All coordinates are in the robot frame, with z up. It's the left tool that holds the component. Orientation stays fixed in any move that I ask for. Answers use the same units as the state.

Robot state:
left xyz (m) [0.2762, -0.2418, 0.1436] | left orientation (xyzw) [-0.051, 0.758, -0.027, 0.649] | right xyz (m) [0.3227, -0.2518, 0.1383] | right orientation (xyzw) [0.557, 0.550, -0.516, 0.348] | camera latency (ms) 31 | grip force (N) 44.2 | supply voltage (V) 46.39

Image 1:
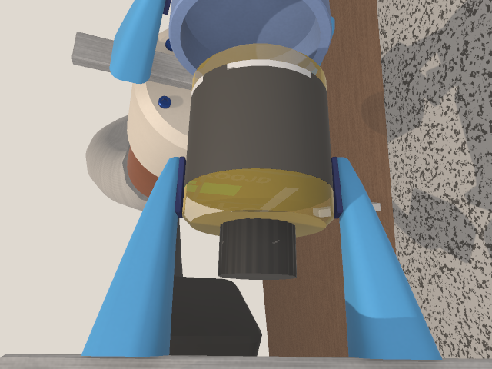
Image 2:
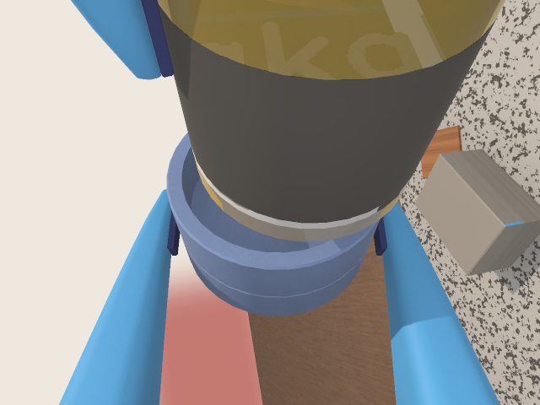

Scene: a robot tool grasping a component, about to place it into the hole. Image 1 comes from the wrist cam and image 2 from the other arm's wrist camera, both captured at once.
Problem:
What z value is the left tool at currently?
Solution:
0.1436

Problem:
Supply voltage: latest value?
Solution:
46.39 V
